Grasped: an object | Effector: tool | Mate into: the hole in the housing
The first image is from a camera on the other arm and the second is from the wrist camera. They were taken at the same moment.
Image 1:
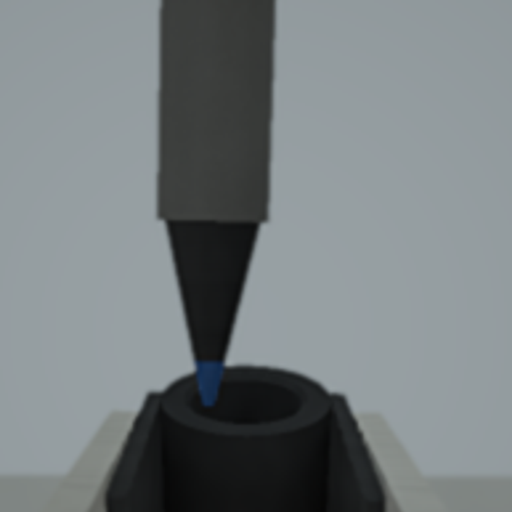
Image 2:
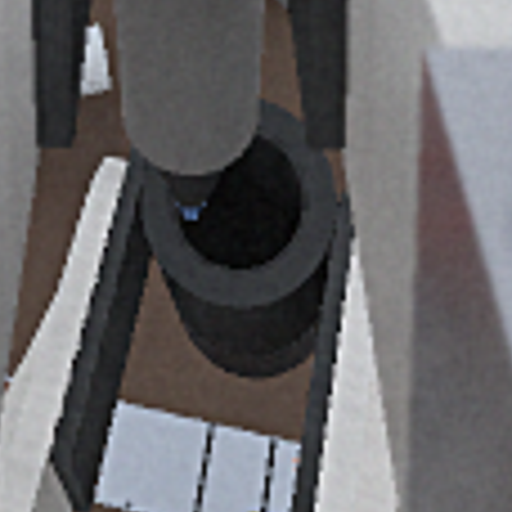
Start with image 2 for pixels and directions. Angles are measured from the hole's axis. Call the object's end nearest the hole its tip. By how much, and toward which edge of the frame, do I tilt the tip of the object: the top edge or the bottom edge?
12° toward the top edge
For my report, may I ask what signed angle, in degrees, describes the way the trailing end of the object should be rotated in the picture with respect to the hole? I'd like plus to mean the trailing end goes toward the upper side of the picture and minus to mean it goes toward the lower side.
-12°
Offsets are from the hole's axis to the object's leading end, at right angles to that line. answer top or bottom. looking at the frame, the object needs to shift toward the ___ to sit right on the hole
top
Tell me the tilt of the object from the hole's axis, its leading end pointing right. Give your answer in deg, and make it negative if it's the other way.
-4
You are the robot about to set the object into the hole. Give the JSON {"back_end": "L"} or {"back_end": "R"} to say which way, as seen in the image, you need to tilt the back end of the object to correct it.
{"back_end": "L"}
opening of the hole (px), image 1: x=245, y=396
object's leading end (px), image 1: x=208, y=404
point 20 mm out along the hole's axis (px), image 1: x=247, y=257
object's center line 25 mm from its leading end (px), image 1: x=212, y=218
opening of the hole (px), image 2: x=237, y=196
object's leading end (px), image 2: x=190, y=214
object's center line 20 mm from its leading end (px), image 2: x=190, y=129
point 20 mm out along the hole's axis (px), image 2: x=229, y=148
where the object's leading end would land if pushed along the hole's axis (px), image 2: x=190, y=214
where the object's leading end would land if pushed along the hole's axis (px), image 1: x=208, y=406
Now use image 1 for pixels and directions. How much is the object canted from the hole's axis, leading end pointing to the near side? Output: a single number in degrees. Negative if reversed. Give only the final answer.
+13
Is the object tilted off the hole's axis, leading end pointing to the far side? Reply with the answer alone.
no
